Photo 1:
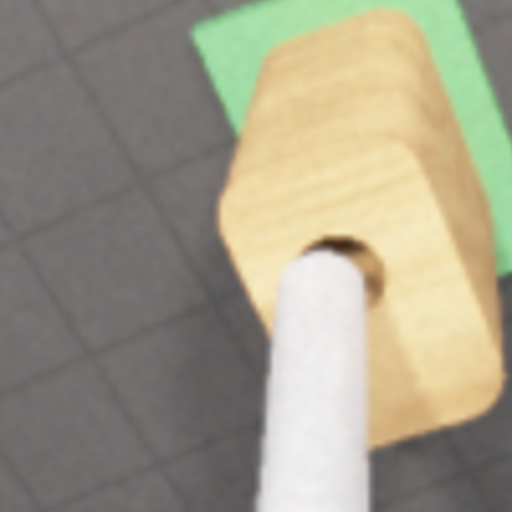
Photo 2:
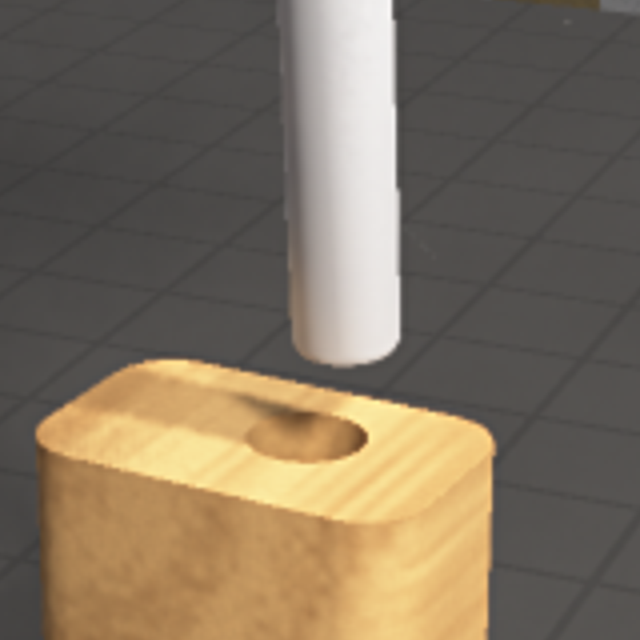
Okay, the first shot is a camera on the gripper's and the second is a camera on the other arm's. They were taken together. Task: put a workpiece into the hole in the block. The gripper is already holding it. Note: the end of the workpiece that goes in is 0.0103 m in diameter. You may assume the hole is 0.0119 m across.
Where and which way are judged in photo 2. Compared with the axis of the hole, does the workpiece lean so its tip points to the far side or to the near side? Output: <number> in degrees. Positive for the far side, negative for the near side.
2
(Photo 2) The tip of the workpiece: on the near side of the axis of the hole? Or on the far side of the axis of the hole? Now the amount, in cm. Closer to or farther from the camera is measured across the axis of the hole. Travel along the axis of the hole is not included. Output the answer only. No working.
0.18 cm to the near side
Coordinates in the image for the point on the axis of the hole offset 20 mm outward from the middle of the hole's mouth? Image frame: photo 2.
(308, 243)
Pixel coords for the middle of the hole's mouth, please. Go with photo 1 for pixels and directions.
(339, 277)
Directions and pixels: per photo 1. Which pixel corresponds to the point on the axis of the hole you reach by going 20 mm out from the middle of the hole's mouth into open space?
(330, 357)
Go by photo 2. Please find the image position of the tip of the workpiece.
(346, 345)
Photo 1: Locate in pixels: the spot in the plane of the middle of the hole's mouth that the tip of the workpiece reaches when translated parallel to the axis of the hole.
(326, 249)
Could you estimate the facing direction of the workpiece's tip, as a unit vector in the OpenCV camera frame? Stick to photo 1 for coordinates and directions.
[0.00, -0.42, 0.91]
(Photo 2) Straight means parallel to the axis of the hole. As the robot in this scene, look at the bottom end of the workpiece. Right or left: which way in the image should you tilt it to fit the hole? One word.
left
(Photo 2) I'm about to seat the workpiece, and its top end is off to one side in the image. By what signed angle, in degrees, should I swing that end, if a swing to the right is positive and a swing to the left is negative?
2°
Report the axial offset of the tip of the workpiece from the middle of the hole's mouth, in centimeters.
1.04
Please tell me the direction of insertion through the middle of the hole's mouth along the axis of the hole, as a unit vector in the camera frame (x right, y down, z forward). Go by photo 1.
[0.04, -0.41, 0.91]
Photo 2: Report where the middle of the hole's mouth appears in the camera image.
(306, 437)
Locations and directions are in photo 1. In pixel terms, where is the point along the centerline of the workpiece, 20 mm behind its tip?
(318, 375)
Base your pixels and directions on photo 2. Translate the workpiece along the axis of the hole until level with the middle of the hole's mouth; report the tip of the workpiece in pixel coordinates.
(345, 445)
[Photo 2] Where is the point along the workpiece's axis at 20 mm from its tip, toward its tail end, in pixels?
(339, 146)
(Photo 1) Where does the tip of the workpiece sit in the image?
(321, 288)
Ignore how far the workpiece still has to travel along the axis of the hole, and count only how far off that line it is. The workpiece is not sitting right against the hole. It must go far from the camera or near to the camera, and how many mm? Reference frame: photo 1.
Far from the camera, by 3.6 mm.
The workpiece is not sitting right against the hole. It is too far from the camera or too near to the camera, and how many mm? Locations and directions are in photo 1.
Too near to the camera, by 3.6 mm.
